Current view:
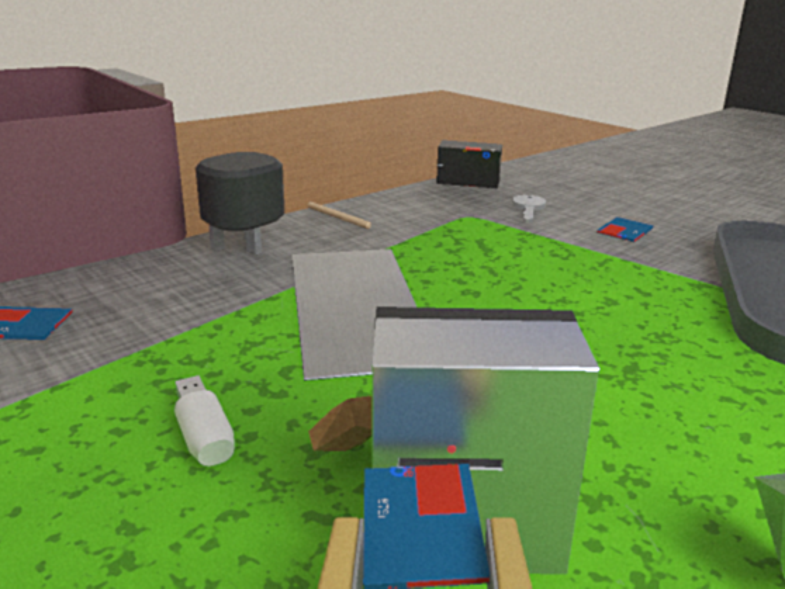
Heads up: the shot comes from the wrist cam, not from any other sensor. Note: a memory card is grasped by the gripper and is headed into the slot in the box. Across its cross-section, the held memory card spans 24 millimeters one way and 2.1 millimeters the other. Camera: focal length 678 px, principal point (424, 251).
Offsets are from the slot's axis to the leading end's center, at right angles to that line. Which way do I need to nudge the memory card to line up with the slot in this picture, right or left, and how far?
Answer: Right, 8 mm
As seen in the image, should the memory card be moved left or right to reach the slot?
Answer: Right
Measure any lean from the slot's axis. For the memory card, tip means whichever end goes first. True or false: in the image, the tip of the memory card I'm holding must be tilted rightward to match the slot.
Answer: True
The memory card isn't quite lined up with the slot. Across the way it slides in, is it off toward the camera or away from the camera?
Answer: toward
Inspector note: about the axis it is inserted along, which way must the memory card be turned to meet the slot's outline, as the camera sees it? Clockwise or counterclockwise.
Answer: clockwise
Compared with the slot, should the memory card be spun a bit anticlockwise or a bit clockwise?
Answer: clockwise
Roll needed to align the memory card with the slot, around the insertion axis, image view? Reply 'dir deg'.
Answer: cw 2
